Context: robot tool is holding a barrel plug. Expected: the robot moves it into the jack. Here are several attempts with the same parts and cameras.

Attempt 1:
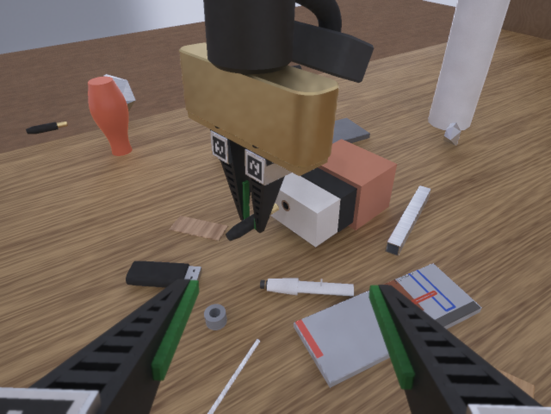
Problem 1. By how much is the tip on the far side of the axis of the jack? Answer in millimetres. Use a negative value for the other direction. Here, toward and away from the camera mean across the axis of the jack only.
-3
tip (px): x=277, y=206
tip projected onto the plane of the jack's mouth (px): x=285, y=201

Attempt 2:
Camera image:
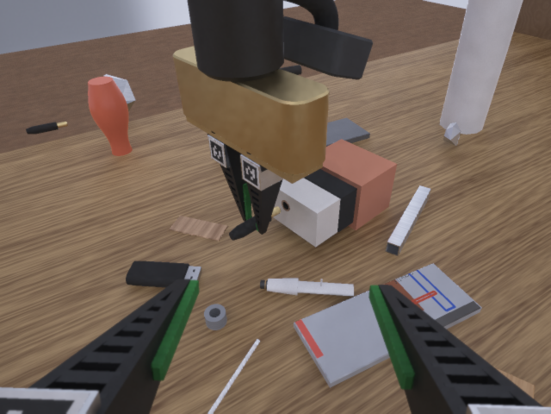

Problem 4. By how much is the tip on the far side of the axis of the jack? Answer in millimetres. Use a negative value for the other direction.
0
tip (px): x=279, y=209
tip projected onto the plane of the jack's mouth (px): x=285, y=205

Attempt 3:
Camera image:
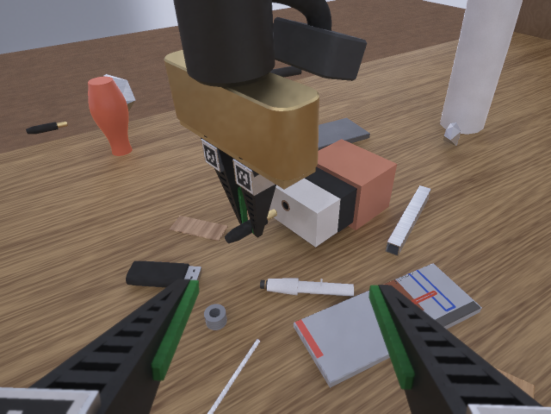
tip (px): x=275, y=211
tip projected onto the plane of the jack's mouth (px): x=285, y=206

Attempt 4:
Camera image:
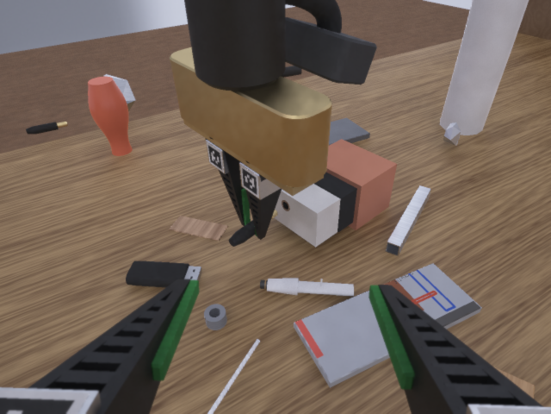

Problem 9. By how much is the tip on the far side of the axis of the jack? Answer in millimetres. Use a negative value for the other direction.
0
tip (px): x=275, y=211
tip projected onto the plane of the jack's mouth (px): x=285, y=205

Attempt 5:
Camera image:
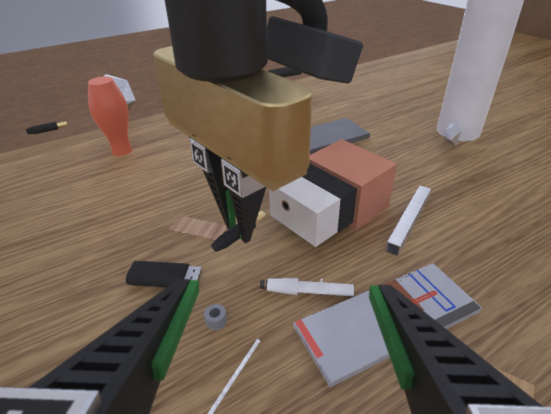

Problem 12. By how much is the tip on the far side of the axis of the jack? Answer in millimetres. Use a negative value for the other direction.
-6
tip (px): x=264, y=213
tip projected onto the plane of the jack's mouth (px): x=287, y=200

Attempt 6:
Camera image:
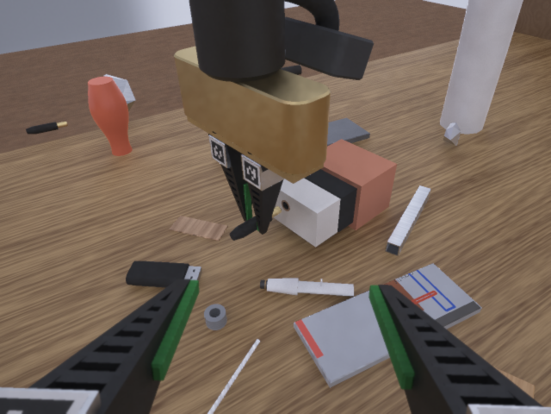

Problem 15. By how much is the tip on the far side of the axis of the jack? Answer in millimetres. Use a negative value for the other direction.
0
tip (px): x=279, y=209
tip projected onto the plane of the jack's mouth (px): x=285, y=205
